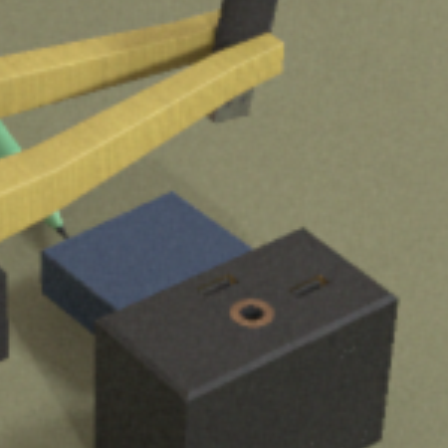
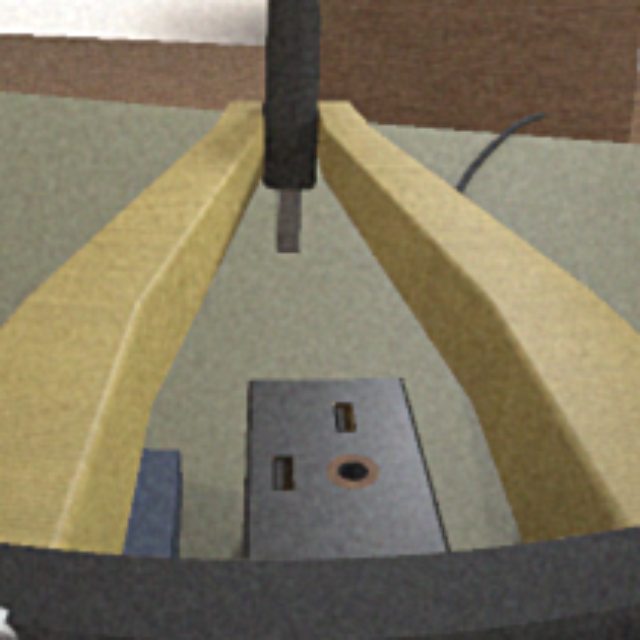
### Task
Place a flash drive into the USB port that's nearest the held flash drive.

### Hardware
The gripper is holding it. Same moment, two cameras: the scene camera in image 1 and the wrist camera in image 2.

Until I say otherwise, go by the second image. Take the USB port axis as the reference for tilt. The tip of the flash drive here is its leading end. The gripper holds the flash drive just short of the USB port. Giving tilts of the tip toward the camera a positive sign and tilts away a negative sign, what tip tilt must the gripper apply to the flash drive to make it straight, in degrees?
-9°
